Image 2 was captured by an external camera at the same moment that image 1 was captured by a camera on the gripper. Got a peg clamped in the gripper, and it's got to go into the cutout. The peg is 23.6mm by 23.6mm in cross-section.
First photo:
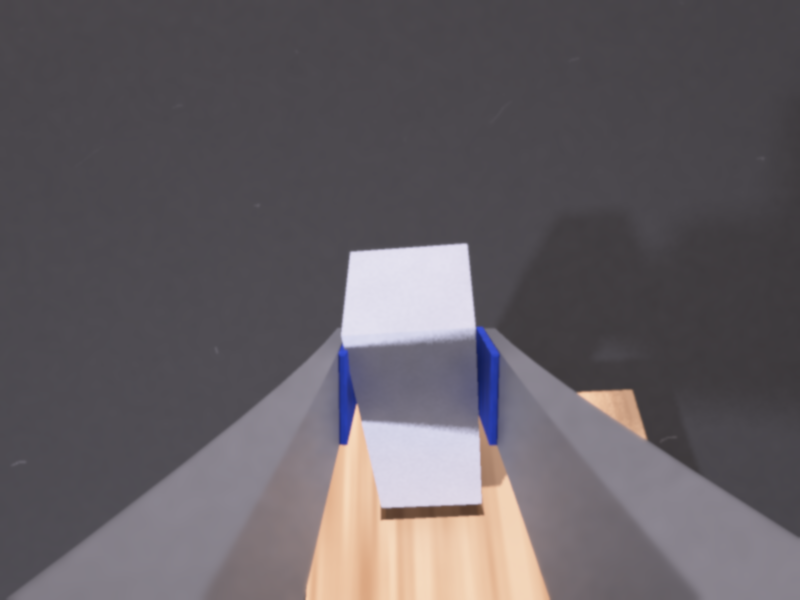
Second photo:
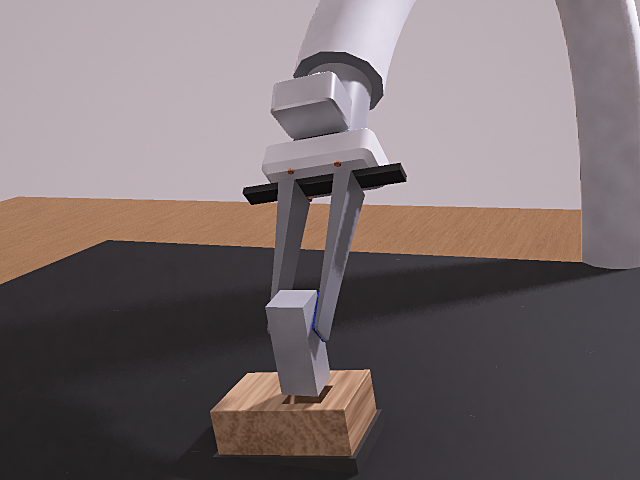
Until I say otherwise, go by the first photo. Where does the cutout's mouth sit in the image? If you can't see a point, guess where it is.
(429, 469)
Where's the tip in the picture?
(430, 462)
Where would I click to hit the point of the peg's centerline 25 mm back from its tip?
(422, 399)
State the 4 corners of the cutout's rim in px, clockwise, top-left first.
(379, 428), (474, 423), (484, 515), (380, 520)
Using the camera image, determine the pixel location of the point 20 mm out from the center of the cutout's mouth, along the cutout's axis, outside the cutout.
(428, 430)
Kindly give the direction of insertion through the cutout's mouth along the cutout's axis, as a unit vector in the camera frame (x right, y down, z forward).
[0.05, 0.65, 0.76]
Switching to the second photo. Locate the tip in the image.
(306, 385)
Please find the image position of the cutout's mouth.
(307, 394)
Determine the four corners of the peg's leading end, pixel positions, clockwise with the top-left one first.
(295, 374), (330, 376), (318, 396), (281, 394)
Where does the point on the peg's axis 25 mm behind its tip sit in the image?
(300, 349)
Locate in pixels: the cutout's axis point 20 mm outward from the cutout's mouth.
(302, 364)
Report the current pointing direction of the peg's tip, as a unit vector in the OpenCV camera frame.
[0.15, 0.93, 0.34]
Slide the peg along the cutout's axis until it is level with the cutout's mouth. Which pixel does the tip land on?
(308, 393)
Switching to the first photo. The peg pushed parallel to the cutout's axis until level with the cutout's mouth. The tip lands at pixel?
(430, 472)
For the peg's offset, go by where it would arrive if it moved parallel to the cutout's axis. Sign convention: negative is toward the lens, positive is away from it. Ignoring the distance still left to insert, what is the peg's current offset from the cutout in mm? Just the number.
-1
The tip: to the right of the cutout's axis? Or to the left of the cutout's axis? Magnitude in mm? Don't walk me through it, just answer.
0 mm
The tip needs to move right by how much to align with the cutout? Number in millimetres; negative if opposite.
0
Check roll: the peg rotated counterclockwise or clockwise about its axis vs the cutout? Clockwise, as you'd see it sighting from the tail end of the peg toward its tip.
clockwise
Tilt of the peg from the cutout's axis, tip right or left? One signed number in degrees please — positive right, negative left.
3.3
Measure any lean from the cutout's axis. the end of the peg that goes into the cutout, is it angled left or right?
right
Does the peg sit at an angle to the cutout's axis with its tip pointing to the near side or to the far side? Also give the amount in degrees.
near side, 6.6°
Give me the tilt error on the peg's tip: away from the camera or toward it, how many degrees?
Toward the camera, 6.6°
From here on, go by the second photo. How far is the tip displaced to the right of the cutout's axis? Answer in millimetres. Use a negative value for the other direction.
0
